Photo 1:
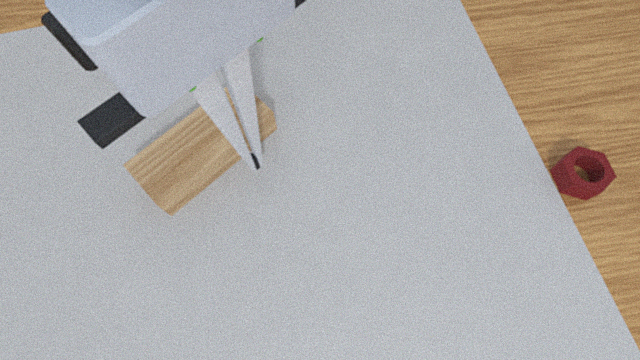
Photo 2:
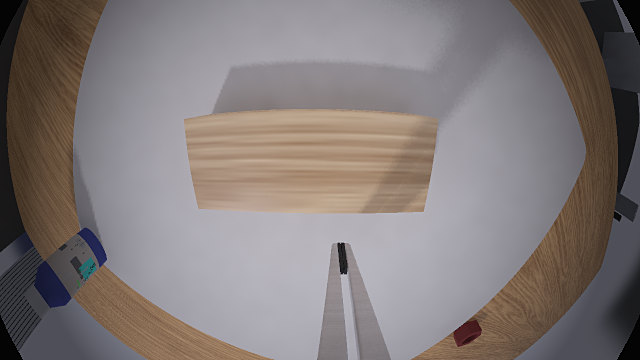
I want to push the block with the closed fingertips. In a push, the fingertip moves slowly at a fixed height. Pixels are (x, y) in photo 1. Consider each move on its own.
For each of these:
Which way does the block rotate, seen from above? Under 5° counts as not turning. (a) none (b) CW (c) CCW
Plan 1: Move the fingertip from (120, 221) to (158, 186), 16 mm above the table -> a
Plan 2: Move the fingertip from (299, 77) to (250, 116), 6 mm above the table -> a
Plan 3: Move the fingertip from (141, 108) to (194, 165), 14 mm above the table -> c
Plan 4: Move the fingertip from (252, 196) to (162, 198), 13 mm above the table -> b
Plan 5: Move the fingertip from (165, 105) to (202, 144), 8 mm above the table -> a
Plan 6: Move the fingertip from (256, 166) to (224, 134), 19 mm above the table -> c
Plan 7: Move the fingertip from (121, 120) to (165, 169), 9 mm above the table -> c
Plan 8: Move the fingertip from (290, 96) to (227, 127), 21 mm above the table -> a
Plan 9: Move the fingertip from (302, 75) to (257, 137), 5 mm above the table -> b
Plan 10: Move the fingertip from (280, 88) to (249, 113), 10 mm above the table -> a
